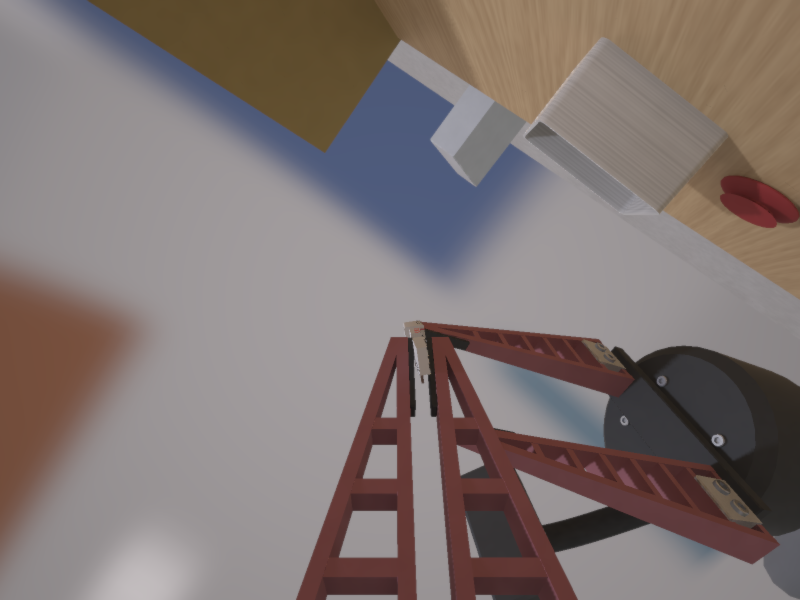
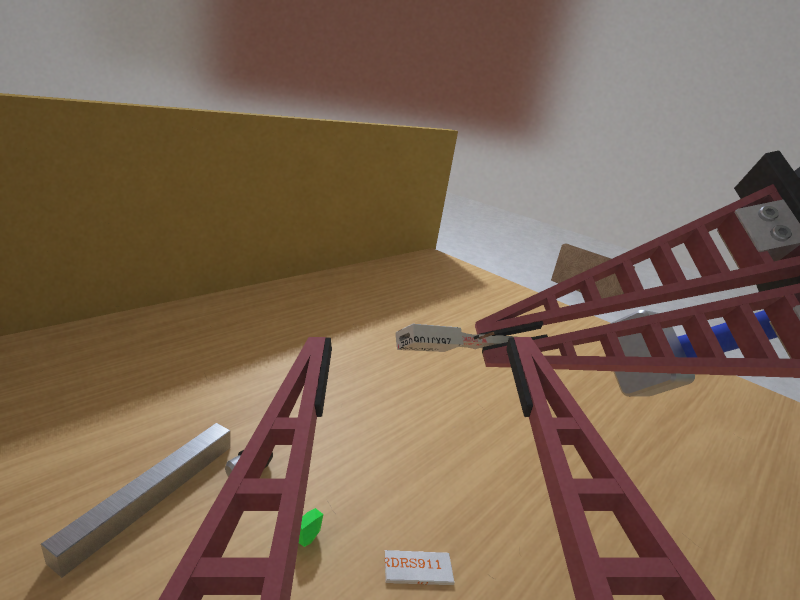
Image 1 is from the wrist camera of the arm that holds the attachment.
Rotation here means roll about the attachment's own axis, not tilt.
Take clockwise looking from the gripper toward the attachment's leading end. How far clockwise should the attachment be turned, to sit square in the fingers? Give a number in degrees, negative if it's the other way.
+8

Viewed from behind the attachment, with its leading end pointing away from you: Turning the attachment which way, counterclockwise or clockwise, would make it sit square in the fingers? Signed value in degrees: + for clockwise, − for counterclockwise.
+8

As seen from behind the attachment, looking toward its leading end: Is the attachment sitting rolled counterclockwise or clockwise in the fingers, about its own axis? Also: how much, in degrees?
8 degrees counterclockwise
